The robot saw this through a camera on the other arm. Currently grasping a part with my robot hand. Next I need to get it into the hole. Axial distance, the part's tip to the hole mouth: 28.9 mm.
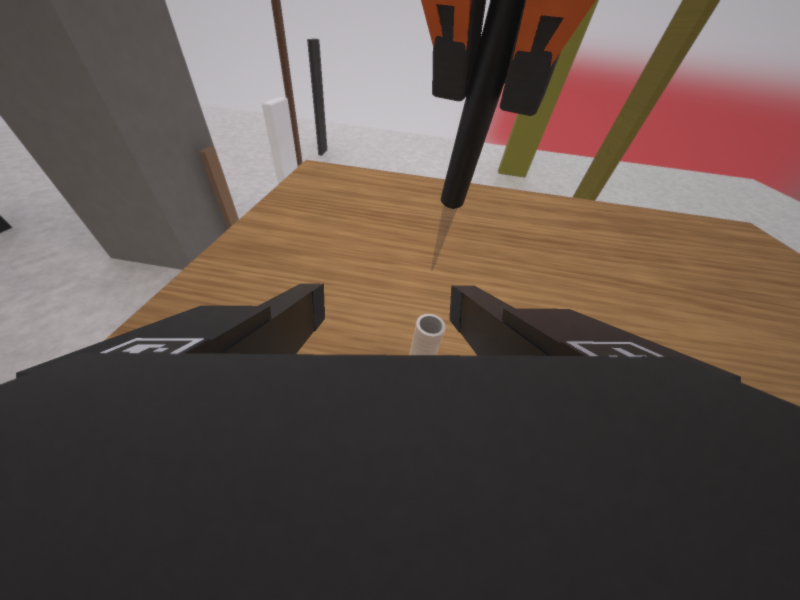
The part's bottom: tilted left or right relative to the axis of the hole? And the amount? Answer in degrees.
left, 3°
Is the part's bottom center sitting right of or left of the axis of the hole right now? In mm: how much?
left, 6.7 mm
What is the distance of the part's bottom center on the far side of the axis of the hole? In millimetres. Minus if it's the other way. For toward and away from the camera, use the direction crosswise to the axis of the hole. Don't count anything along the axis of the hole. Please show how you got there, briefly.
Bottom at [431, 269], hole at [430, 324]
Gap along the axis ≈ 28.9 mm
Pushed straight in, it lands at [422, 309]
Its miss has a component of 12.7 px farther from the camera
Scale that way ≈ 1.3 px/mm
Offset = 12.7 / 1.3 = 9.8 mm
=> 9.8
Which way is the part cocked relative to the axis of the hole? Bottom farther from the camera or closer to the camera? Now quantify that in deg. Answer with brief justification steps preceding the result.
If it were straight, the part would be seen about 53° from end-on
It's seen about 41° from end-on
Its rear end leans 53 - 41 = 12° closer to the camera, so its bottom points farther from the camera
=> farther, 12°
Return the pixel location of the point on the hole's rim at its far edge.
[432, 316]
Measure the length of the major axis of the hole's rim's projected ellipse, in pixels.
23 px
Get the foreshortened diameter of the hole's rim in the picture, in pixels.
17 px
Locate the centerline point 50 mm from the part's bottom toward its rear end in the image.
[458, 179]
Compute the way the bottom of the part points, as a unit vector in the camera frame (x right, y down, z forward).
[-0.07, 0.55, 0.83]
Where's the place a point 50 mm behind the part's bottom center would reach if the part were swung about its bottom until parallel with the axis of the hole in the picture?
[456, 165]
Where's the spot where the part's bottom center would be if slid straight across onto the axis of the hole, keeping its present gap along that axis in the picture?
[441, 285]
